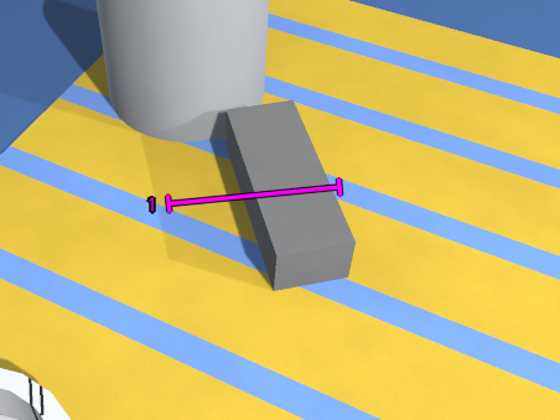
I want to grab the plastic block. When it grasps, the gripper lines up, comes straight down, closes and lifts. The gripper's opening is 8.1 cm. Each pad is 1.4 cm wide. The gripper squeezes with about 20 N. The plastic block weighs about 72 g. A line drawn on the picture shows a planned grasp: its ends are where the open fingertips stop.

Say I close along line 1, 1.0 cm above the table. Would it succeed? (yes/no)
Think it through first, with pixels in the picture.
Open fingertips: (168, 203) and (339, 187)
Way in: clear.
The fingers overlap it by 1.4 cm from their tips.
Width at the pads: 3.3 cm
Once gripped, the pads press on it head-on.
Weight: about 72 g
Center of mass: (284, 189), 0.1 cm horizontally from the middle of where it's gripped
The pads can hold that.
Answer: yes
